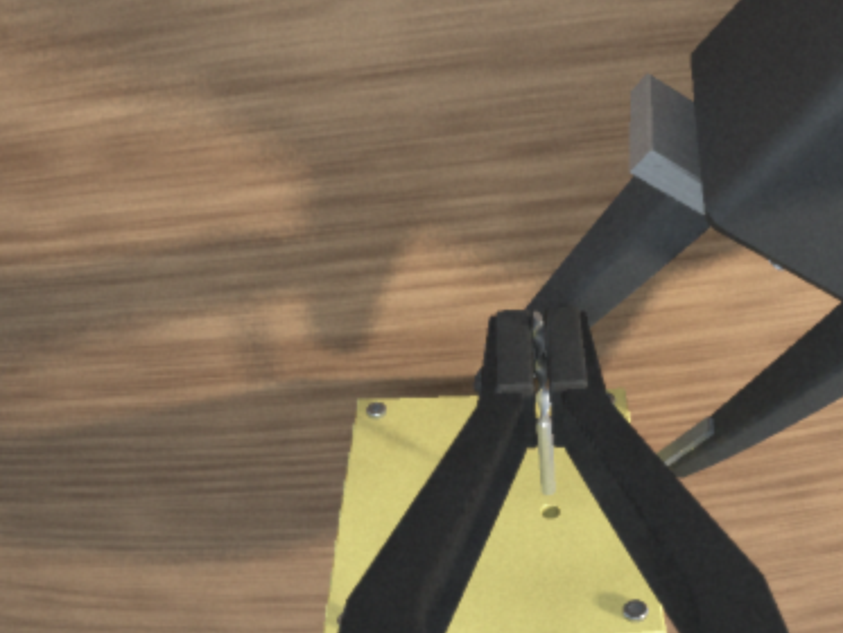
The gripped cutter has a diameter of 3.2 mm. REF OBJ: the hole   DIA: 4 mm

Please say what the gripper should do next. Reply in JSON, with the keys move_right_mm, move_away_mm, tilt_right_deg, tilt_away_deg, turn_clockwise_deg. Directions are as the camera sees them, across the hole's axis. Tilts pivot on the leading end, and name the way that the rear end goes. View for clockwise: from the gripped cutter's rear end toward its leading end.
{"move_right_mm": 0.1, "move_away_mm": 0.2, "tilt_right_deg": 0, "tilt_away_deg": 0, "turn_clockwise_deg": 0}

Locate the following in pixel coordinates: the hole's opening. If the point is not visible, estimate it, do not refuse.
(550, 511)

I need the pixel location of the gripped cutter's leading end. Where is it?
(548, 491)

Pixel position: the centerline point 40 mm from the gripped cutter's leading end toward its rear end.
(539, 350)

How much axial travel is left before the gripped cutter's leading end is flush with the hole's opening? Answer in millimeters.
7.1 mm

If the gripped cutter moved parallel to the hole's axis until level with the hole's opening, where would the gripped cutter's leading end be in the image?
(550, 512)
